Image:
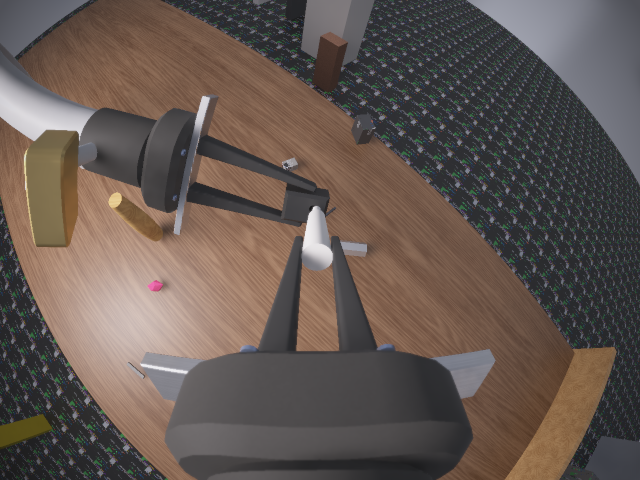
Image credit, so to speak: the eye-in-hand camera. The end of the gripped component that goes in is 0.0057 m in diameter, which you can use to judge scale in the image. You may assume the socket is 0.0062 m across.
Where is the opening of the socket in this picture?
(313, 209)
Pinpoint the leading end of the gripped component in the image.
(316, 209)
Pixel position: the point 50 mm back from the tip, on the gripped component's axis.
(316, 242)
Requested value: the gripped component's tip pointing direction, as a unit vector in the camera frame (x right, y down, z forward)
[-0.01, -0.47, 0.88]
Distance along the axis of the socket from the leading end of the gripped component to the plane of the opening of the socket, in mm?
0.5 mm
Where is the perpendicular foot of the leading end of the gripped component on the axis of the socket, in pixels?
(313, 209)
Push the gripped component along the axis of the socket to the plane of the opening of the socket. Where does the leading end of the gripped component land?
(316, 209)
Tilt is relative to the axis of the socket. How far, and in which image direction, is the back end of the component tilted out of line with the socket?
2° to the left
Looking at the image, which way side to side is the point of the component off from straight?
Right
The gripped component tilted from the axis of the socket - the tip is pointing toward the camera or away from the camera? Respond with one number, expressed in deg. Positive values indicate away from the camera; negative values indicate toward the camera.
3
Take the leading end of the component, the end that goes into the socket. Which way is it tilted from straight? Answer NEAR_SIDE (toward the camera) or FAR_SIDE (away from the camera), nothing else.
FAR_SIDE
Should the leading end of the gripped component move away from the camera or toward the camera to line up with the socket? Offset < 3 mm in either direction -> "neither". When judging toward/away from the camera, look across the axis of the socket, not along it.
neither
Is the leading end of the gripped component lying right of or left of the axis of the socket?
right
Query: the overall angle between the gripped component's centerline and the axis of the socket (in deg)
4°
